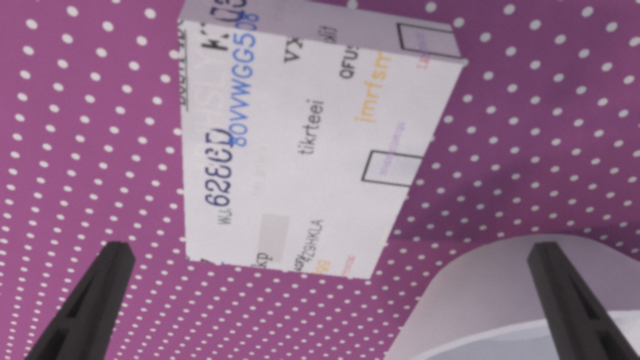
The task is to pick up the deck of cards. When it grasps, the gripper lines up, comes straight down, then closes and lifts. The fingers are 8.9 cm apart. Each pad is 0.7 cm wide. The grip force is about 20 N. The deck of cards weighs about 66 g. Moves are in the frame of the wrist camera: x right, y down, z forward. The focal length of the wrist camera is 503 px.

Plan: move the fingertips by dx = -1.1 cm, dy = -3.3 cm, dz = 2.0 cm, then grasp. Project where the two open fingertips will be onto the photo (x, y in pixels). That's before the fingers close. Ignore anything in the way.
[118, 116] and [456, 115]

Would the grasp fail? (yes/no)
no

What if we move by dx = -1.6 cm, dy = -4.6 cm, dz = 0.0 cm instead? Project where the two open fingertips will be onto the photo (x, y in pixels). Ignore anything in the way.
[61, 46] and [457, 43]

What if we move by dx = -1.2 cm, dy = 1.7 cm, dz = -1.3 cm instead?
[46, 345] and [493, 347]

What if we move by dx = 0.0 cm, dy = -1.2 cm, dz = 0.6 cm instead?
[142, 198] and [518, 197]
